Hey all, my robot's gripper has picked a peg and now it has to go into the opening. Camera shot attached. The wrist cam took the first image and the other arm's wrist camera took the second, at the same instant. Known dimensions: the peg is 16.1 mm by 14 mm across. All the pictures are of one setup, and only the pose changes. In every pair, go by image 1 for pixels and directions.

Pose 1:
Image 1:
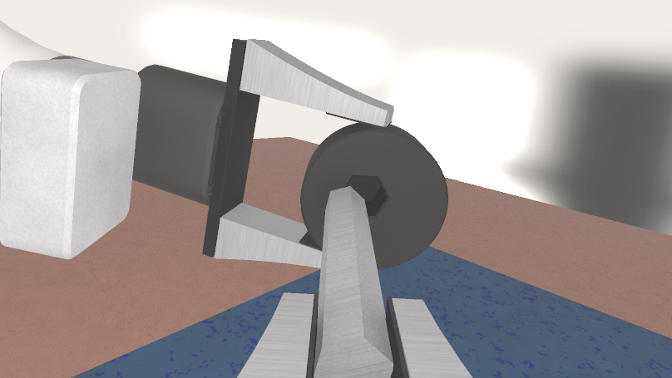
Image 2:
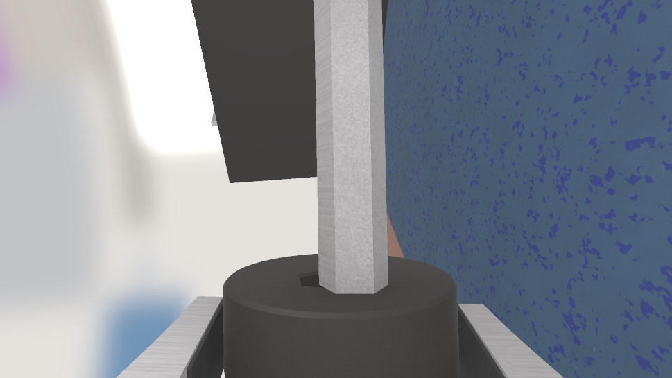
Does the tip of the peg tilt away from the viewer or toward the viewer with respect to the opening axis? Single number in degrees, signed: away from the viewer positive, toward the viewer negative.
0
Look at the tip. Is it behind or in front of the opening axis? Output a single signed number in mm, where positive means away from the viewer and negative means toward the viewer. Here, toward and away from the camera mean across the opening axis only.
2.2
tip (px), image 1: [344, 204]
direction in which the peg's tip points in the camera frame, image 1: [0.03, -0.21, 0.98]

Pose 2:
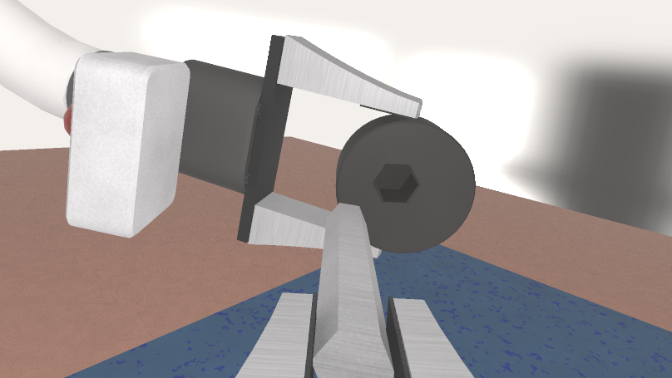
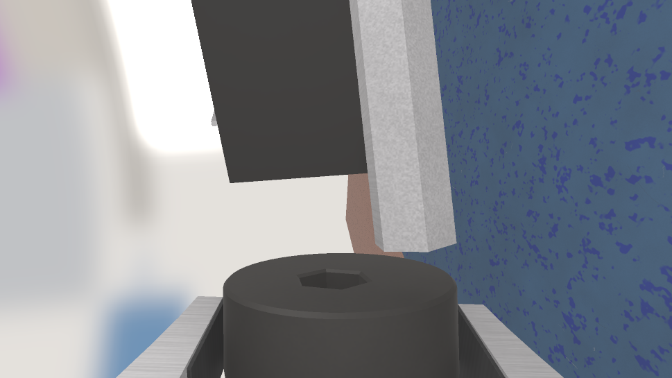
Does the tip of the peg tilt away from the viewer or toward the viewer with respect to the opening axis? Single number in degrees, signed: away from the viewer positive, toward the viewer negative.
5
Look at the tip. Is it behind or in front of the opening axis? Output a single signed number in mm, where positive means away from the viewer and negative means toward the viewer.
6.6
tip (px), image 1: [346, 221]
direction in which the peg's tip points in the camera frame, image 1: [0.04, -0.12, 0.99]
